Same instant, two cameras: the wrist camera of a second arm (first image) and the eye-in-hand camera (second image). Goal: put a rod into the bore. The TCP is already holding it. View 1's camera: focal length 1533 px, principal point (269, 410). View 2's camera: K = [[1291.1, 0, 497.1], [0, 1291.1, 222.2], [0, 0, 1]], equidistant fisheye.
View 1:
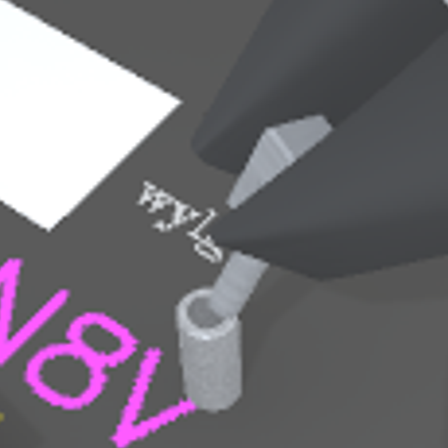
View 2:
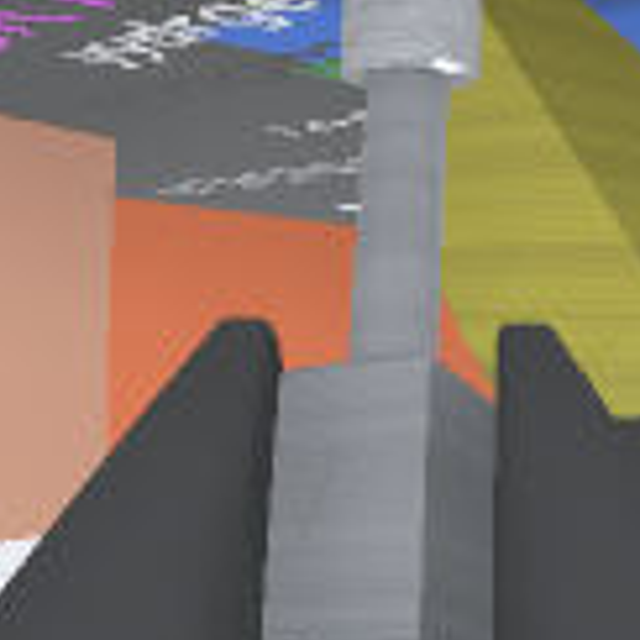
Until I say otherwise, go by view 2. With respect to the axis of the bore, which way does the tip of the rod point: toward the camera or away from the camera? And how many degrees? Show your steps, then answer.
If it were straight, the rod would be seen about 79° from end-on
It's seen about 57° from end-on
Its tail end leans 79 - 57 = 22° toward the camera, so its tip points away from the camera
Answer: away, 22°

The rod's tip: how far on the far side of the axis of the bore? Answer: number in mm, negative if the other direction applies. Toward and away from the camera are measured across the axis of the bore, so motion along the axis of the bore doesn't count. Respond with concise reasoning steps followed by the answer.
View 2: tip at (407, 90), bore at (409, 80)
View 1: tip at (223, 304), bore at (207, 311)
Let g be the gap along the axis, d the offset away from view 2's camera, and s the offset to the right in view 2
s ≈ -0.1 mm
In view 2 it looks 0.6 mm out along the axis: 0.98 g + 0.21 d = 0.6
In view 1 it looks 2.3 mm across the axis (right is positive): -1.0 d + 0.03 s = 2.3
Solving: g = 1.1 mm, d = -2.3 mm
Answer: -2.3

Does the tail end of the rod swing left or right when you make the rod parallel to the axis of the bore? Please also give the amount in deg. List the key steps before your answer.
Tip at (407, 90)
30 mm back along its center line: (381, 620)
If it were straight, that would be at (398, 617)
The difference has a component of 15.9 px left
At about 19.14 px/mm, that's 15.9 / 19.14 = 0.8 mm
Its tail end leans asin(0.8 / 30) = 2° that way, so its tip points right
Answer: right, 2°
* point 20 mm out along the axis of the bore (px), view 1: (199, 221)
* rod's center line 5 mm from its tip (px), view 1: (236, 282)
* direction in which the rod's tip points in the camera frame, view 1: [-0.35, 0.53, 0.77]
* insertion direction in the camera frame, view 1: [0.01, 0.50, 0.87]
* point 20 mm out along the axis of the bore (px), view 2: (402, 421)
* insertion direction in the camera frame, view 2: [0.02, -0.99, 0.10]
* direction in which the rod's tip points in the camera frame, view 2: [0.01, -0.89, 0.46]
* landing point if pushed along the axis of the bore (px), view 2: (408, 71)
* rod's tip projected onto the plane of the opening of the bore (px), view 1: (224, 309)

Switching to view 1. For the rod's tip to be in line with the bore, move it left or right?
left
